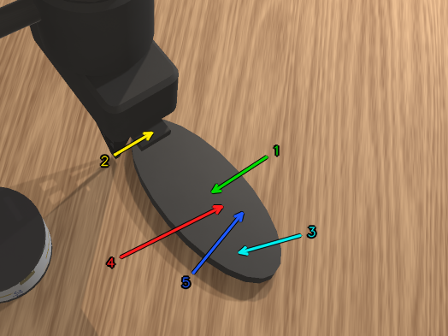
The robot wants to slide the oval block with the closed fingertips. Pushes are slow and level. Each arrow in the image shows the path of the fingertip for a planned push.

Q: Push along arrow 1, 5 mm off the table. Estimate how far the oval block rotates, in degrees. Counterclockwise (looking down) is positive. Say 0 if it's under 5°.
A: 0

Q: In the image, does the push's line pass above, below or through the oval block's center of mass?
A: Through it

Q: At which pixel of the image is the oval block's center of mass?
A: (202, 197)

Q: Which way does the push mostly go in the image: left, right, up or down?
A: left

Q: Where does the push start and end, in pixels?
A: From (266, 157) to (212, 191)
